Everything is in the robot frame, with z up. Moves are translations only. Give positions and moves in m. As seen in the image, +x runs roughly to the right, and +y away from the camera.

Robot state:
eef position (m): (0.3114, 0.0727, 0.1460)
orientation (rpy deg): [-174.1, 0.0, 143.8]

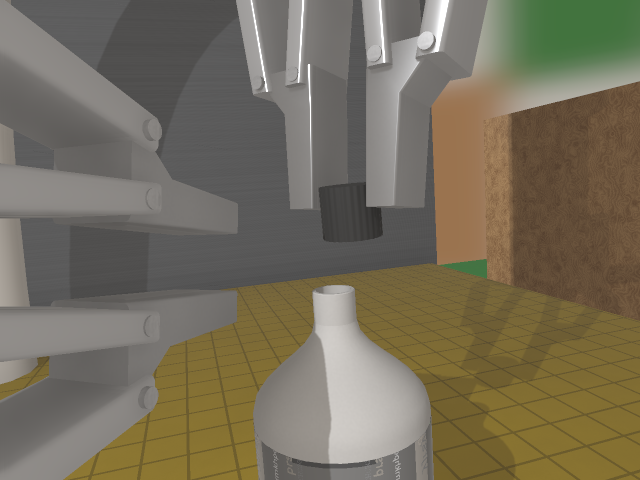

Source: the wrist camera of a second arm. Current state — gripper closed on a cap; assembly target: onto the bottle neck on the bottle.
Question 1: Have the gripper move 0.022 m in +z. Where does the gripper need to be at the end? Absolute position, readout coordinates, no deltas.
(0.3114, 0.0727, 0.1680)
